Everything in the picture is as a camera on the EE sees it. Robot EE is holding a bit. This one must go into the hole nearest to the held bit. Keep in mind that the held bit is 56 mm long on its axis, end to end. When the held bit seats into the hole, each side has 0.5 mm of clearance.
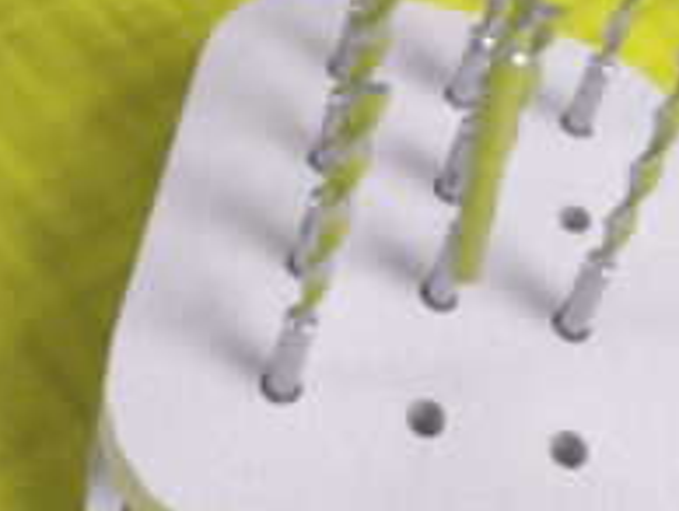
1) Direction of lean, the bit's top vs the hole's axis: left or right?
Left
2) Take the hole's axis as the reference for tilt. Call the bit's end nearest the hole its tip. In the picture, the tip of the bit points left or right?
right
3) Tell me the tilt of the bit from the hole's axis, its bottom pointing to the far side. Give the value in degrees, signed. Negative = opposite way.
-6
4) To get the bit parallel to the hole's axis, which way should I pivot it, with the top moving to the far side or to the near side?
Near side
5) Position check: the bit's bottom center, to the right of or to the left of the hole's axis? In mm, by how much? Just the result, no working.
2 mm left
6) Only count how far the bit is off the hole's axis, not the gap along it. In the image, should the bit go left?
No
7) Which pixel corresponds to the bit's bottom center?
[463, 274]
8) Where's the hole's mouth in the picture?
[425, 417]
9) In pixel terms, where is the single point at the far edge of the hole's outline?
[432, 400]
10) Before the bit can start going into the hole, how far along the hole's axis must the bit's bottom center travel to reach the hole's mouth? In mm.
22 mm
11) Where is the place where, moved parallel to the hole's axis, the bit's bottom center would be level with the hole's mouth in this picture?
[408, 411]
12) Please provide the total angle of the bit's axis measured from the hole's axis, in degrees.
9
